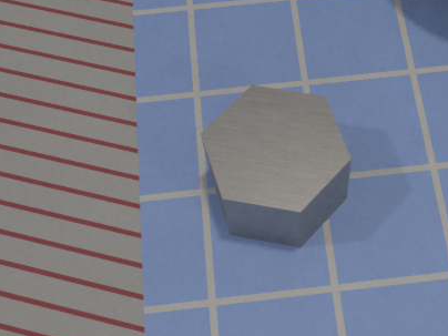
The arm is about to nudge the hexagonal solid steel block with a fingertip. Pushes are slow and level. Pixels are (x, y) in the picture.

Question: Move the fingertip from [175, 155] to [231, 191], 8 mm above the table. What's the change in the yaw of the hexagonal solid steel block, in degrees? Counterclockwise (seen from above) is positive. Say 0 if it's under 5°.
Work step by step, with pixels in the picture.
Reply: In the picture, it goes mostly right.
The center of mass is at [276, 167]. Projected to the push's height, it's at [277, 179].
The push's line passes below the center of mass.
Pushing right, below the center of mass, turns it counterclockwise.
Answer: 17
